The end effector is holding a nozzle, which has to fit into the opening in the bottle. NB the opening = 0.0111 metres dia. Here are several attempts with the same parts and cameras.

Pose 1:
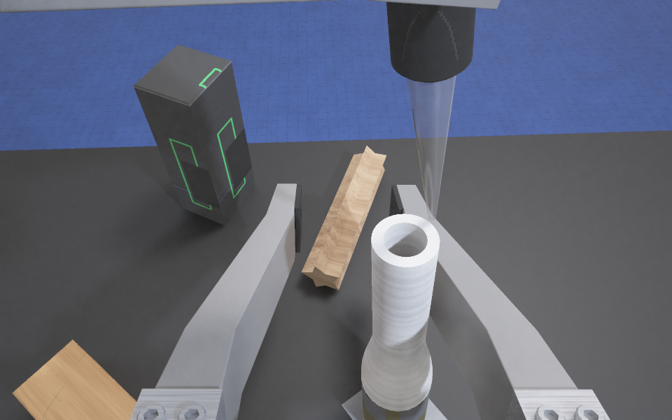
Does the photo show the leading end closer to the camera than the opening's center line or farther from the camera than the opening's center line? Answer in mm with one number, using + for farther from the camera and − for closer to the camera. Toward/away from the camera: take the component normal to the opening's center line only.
+7.5
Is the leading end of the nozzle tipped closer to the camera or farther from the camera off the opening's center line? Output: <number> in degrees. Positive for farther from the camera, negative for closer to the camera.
+4

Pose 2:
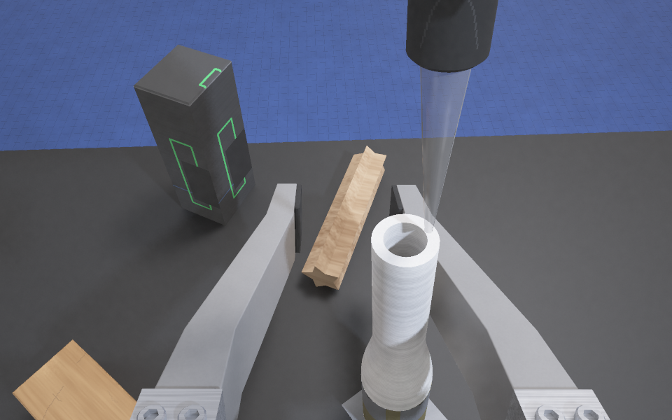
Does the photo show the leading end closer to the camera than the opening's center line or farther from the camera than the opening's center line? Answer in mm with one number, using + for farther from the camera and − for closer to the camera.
+1.7
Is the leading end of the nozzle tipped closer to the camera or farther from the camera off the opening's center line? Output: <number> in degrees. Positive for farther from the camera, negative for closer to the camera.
-3

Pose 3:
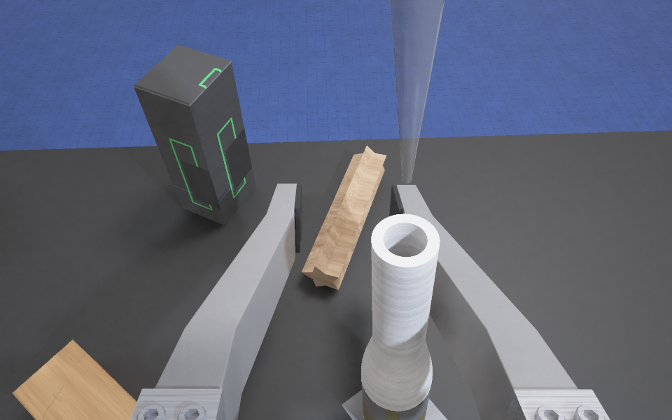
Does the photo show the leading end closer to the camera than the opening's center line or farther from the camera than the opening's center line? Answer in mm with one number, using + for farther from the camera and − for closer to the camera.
+0.1
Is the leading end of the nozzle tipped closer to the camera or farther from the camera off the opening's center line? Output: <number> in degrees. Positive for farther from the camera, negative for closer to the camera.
0

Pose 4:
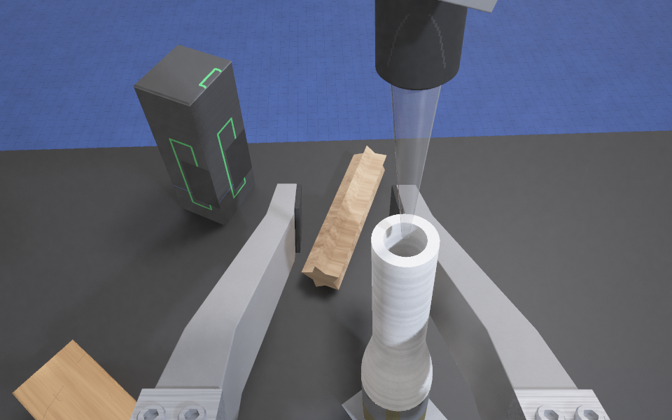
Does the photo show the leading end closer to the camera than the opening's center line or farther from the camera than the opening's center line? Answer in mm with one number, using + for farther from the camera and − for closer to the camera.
0.0
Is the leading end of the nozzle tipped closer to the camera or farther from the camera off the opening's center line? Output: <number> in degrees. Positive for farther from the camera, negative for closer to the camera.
0

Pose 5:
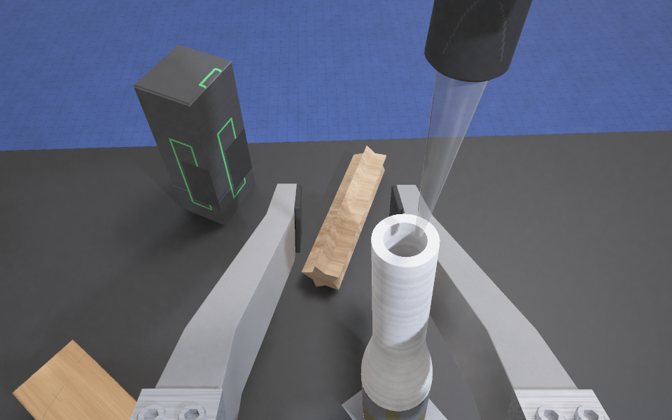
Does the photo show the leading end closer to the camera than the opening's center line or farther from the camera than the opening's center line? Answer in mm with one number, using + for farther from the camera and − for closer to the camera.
-0.4
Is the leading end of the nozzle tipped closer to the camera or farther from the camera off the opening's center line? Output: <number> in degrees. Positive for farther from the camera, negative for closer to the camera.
-1

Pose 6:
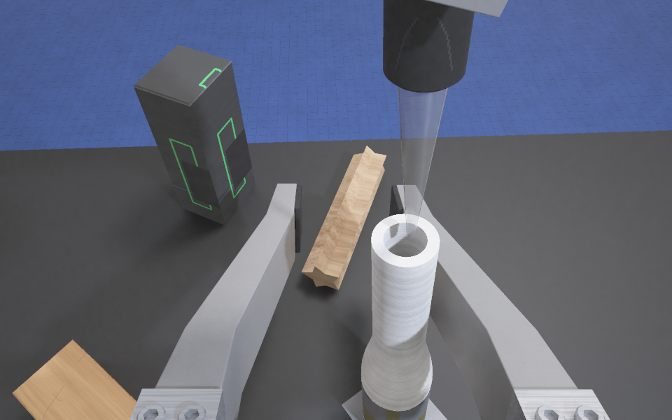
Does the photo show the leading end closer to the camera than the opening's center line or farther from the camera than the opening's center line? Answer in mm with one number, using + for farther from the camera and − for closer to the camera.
+1.1
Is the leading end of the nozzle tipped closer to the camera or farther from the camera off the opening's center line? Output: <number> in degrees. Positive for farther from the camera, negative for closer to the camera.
0

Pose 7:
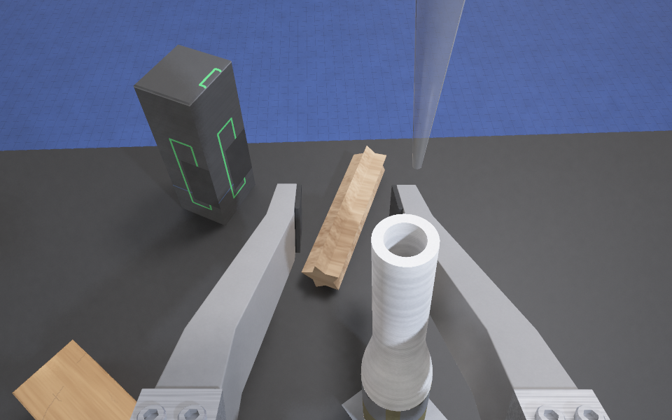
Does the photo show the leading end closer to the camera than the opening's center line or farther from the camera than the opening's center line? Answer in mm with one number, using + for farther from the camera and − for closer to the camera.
+0.5
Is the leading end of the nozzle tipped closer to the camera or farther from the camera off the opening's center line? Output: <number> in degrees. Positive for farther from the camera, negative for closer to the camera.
-2
